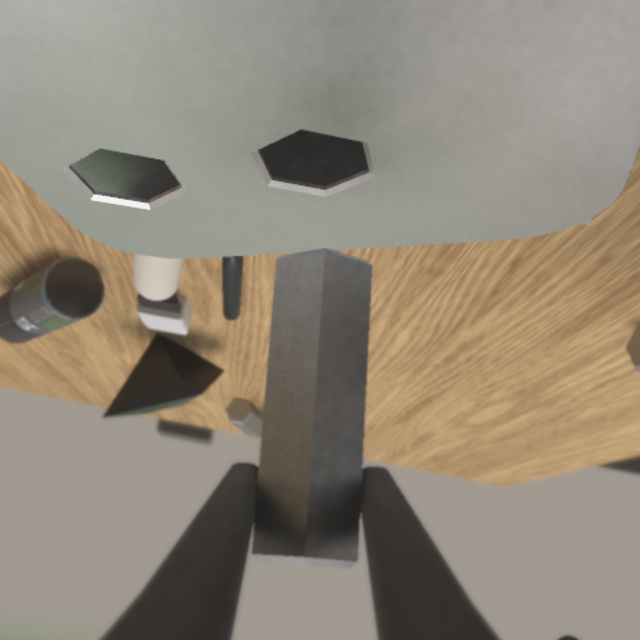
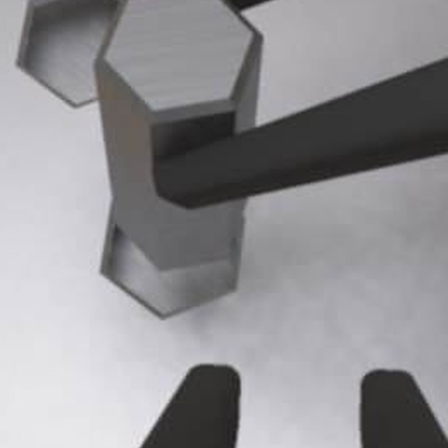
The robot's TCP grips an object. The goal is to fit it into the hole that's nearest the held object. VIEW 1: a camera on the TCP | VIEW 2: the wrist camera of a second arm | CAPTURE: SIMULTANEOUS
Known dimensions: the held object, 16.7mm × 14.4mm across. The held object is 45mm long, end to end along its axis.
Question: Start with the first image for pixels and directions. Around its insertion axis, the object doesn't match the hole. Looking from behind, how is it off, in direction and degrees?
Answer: Clockwise by 11.5°
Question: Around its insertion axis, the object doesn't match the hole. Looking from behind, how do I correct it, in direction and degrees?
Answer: Counter-clockwise by 11.5°
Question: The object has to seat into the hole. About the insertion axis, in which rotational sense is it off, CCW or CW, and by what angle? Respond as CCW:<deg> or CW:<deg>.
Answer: CW:11.5
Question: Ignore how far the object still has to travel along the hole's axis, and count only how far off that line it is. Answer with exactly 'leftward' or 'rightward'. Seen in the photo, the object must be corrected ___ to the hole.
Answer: leftward
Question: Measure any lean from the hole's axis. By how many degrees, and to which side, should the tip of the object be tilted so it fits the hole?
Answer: 2.3° to the left
